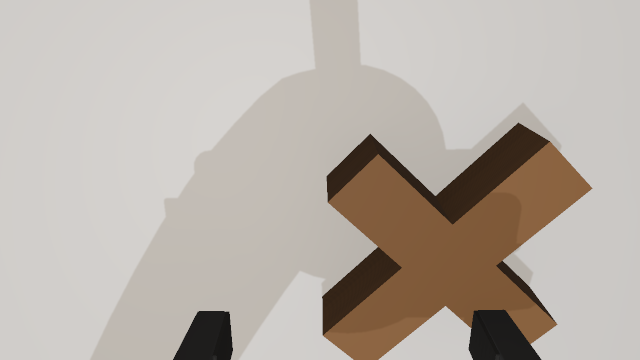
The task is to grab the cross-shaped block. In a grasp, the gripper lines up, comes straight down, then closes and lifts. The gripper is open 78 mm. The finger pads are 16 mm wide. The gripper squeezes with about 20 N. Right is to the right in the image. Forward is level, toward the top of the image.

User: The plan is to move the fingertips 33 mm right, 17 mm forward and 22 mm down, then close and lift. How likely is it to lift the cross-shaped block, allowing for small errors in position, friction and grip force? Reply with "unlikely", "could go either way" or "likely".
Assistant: likely

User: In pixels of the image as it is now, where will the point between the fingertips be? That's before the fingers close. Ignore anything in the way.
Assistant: [439, 251]

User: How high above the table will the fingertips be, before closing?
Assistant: 9 mm
